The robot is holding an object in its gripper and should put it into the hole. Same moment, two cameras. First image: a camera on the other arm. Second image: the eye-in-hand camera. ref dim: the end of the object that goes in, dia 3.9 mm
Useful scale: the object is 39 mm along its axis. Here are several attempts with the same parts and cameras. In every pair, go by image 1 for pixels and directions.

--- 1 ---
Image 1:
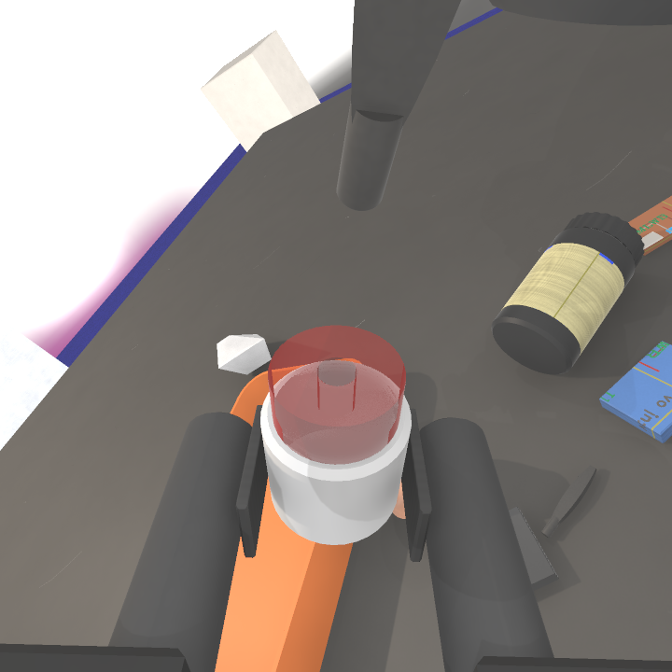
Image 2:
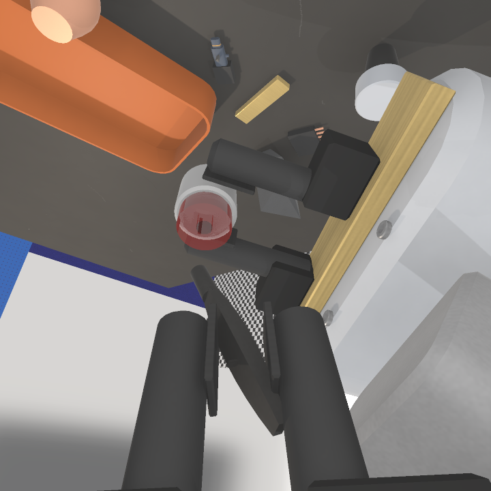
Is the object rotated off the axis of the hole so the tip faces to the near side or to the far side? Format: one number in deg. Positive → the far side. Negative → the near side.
+21
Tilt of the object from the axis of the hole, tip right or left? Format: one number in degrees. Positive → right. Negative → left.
-7
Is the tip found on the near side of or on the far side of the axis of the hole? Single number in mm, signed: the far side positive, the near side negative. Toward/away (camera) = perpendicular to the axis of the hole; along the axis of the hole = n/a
+0.5
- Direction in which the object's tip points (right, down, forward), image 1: [-0.11, 0.45, 0.89]

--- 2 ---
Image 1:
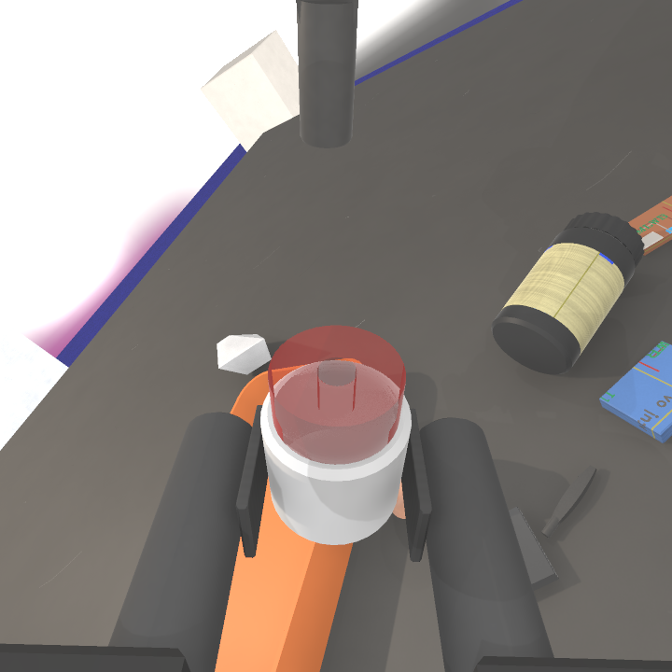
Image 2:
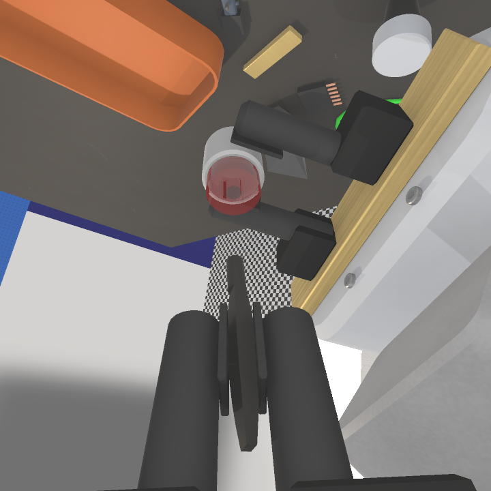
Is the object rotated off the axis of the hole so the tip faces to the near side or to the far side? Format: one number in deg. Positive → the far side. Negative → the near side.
+2
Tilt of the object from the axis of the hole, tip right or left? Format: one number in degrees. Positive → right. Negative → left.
-1
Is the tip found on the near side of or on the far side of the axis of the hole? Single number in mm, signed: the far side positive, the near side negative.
-0.3
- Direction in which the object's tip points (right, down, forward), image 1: [-0.02, 0.72, 0.70]

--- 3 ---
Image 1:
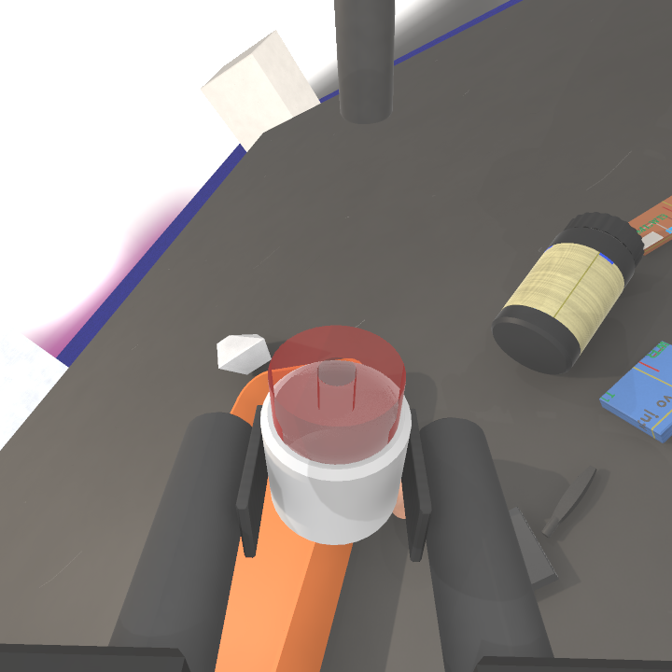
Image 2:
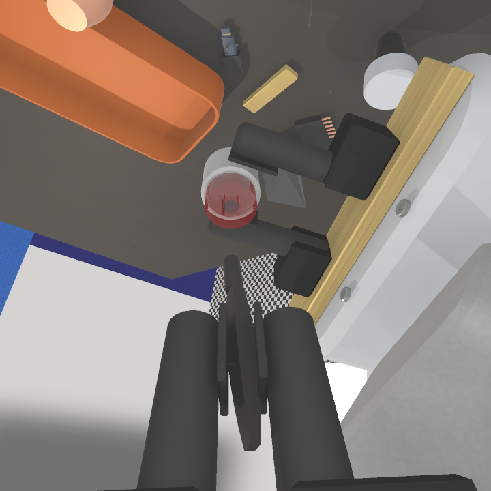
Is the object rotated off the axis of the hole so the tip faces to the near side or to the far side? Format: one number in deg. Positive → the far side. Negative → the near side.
+6
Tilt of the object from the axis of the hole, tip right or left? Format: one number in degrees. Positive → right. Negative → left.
+4
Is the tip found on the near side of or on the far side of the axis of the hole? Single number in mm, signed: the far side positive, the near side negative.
+0.6
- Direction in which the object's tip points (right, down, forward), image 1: [0.06, 0.67, 0.74]
